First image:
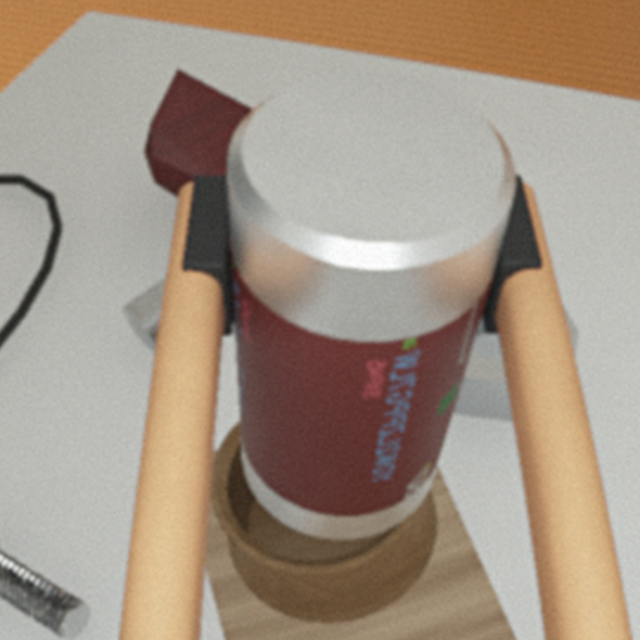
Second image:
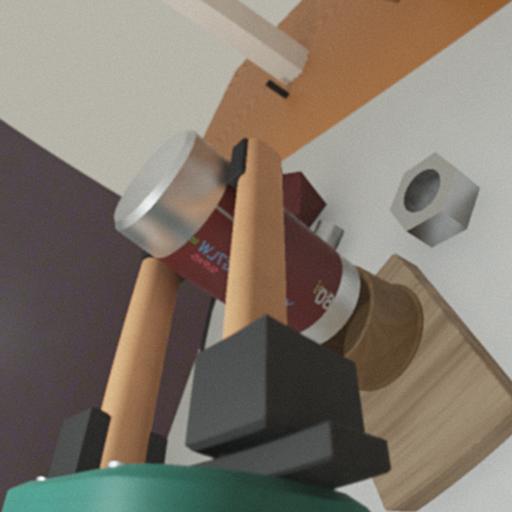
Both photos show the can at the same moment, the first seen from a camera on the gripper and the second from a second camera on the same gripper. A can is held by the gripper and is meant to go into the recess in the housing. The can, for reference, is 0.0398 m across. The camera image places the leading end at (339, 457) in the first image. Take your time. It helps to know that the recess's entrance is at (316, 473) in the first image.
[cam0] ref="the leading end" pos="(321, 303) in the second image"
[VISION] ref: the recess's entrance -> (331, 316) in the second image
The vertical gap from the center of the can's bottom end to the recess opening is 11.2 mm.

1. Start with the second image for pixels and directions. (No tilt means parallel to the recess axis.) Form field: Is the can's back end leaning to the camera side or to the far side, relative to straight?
The back end leans 7° to the camera side.
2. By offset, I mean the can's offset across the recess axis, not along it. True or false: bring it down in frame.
True
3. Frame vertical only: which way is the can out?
Toward the top
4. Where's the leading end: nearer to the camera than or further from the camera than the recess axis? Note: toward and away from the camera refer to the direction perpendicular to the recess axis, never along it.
nearer
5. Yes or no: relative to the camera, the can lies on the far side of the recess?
No
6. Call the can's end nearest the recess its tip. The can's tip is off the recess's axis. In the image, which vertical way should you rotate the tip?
Up
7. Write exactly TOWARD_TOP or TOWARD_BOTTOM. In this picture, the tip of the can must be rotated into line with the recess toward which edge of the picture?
TOWARD_TOP
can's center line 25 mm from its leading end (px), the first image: (346, 391)
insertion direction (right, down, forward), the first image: [0.14, 0.77, 0.63]
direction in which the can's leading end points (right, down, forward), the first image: [-0.03, 0.77, 0.63]
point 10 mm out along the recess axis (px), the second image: (313, 308)
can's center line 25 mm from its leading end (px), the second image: (278, 273)
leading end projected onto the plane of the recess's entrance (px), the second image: (342, 313)
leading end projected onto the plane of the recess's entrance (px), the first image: (344, 481)
